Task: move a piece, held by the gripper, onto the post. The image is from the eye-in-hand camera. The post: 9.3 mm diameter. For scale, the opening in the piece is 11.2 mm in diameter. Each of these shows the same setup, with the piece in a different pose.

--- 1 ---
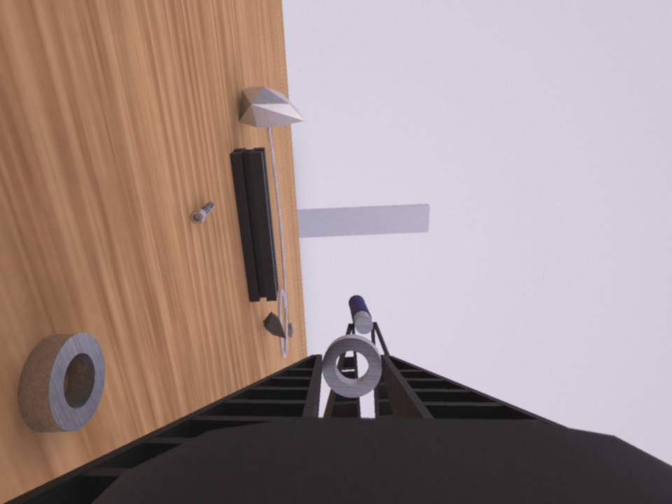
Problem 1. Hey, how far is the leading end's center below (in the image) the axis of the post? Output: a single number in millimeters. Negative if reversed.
-1.8
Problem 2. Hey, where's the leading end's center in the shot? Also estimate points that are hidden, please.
[352, 362]

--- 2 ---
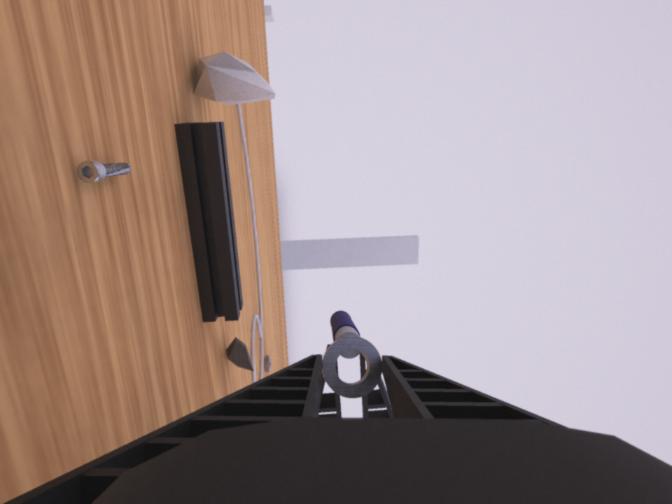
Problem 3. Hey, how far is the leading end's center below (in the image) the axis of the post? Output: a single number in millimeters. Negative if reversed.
+6.6
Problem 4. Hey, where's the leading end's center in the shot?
[350, 365]
